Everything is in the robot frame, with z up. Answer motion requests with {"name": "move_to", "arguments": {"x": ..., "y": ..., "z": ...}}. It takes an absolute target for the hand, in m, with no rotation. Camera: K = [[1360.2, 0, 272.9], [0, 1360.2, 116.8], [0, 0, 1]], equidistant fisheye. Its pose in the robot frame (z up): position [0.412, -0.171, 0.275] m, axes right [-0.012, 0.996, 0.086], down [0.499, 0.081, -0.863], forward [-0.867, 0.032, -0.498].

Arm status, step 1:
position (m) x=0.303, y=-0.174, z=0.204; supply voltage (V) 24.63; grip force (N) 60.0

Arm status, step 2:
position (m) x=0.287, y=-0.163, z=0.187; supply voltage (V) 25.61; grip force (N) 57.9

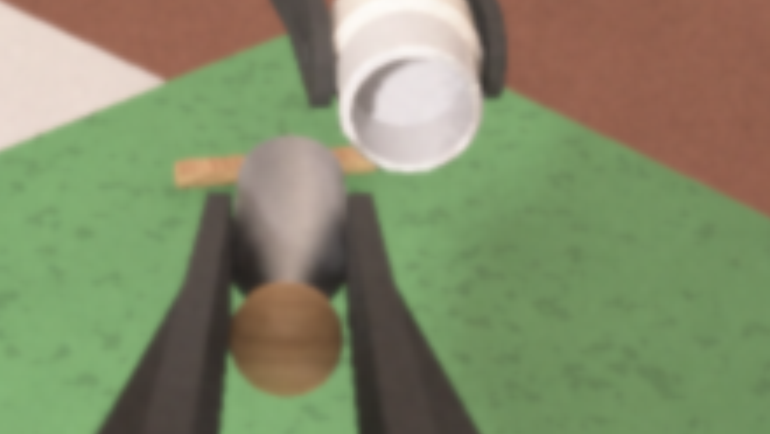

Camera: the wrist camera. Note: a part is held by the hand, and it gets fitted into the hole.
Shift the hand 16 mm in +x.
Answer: {"name": "move_to", "arguments": {"x": 0.303, "y": -0.163, "z": 0.187}}
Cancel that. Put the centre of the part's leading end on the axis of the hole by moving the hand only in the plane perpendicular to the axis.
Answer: {"name": "move_to", "arguments": {"x": 0.287, "y": -0.148, "z": 0.190}}
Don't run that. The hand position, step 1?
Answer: x=0.303, y=-0.174, z=0.204
